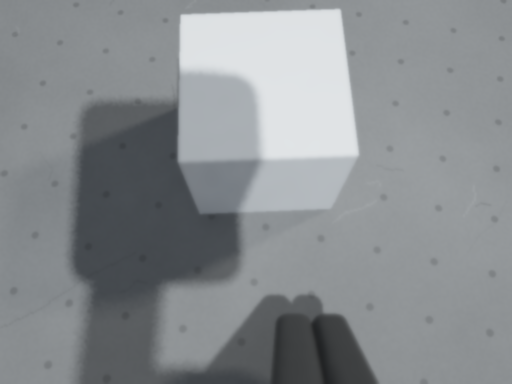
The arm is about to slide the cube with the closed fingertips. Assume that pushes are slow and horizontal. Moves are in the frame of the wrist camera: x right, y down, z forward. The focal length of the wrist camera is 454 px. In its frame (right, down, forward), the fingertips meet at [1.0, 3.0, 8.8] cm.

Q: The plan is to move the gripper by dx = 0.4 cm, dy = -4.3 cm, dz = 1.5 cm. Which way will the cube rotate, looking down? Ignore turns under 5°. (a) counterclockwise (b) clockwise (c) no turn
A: a
